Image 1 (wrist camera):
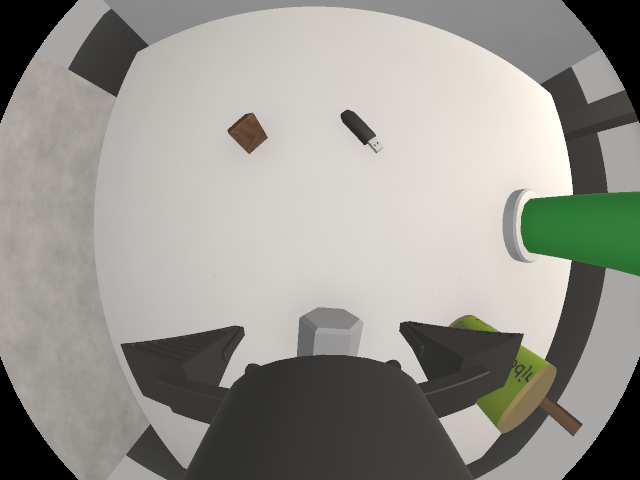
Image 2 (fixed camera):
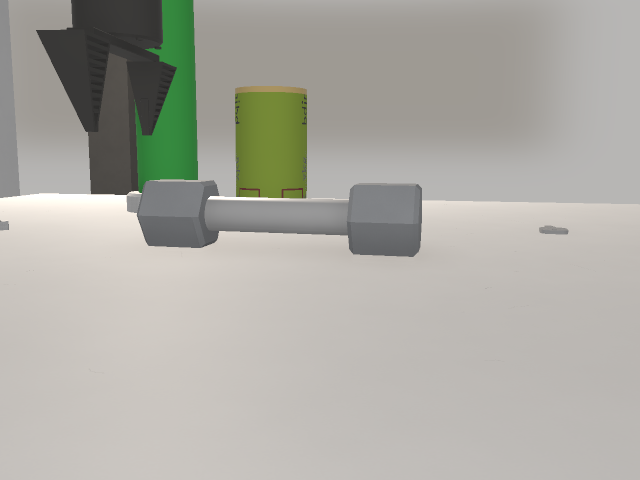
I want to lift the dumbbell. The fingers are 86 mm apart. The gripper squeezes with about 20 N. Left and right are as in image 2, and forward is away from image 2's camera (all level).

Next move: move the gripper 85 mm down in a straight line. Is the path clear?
No.
